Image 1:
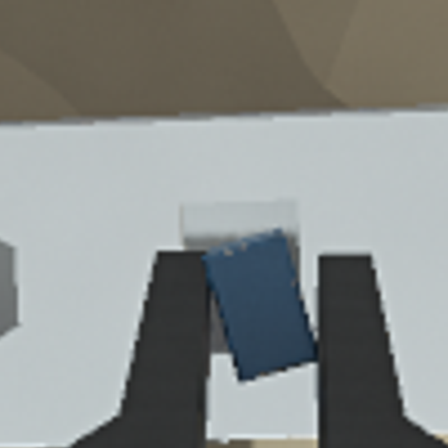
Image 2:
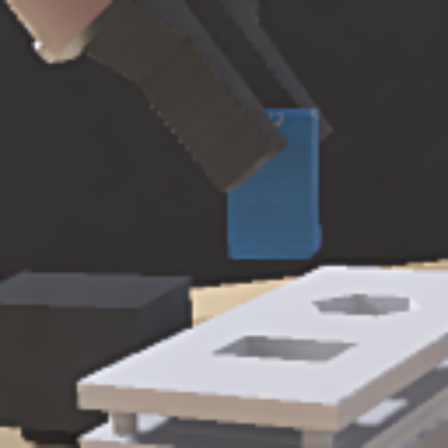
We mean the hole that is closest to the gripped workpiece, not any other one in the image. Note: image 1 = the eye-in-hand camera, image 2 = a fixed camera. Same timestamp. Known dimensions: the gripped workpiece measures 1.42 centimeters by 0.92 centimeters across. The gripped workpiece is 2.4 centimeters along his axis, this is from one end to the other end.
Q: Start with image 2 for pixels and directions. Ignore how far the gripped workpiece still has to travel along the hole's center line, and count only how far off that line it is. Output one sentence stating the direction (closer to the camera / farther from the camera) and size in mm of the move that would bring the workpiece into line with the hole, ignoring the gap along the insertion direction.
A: Move it 2.4 mm farther from the camera.

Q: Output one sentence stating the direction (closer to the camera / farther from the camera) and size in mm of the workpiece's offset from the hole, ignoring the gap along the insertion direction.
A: The workpiece is 2.4 mm closer to the camera.

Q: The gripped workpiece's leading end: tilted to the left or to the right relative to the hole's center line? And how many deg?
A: 0 degrees

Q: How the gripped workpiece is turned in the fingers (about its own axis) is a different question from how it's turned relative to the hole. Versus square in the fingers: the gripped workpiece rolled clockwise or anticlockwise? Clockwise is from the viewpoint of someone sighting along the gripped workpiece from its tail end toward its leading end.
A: Anticlockwise

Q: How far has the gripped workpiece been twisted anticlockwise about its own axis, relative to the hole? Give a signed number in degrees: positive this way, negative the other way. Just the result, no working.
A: +14

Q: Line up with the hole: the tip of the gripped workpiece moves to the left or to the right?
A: Right

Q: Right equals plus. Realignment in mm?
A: 1.5 mm
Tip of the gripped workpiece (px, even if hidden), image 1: (262, 291)
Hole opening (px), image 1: (242, 278)
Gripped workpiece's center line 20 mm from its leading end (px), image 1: (261, 306)
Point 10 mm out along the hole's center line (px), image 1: (241, 283)
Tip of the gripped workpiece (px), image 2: (274, 254)
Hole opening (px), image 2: (284, 348)
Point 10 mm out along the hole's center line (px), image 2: (283, 291)
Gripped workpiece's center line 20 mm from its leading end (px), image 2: (273, 136)
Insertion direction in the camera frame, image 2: [0.04, 0.97, 0.25]
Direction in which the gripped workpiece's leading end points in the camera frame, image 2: [0.04, 0.97, 0.25]
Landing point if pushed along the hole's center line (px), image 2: (275, 351)
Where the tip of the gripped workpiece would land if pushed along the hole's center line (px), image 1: (262, 281)

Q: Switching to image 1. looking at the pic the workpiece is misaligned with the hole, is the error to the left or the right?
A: to the right

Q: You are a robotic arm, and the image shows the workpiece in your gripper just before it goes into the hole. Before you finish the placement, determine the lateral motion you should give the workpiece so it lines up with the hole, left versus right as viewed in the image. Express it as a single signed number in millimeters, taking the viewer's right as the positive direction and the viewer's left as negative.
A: -2.8 mm

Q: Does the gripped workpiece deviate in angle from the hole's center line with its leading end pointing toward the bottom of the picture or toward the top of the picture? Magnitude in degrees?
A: 0 degrees
